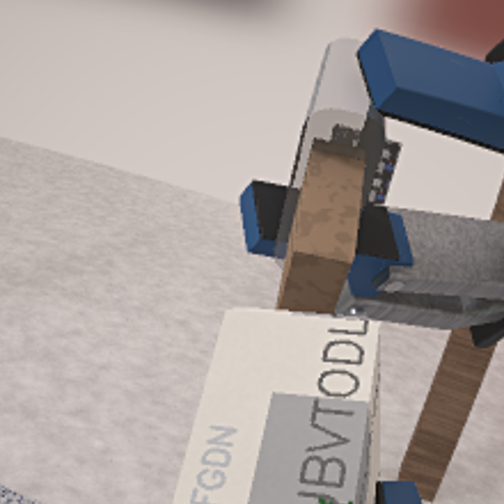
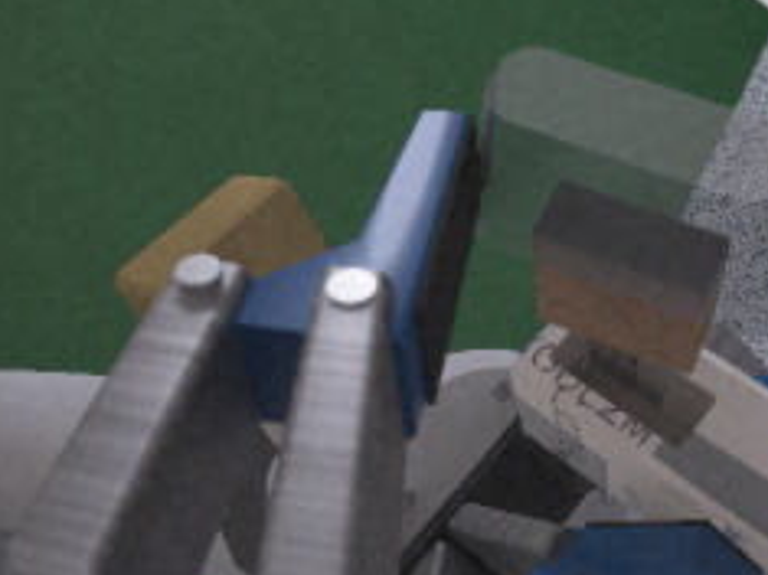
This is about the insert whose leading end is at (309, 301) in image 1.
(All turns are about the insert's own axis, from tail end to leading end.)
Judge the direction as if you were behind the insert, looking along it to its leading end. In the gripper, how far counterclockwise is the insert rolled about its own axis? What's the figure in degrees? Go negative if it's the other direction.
-20
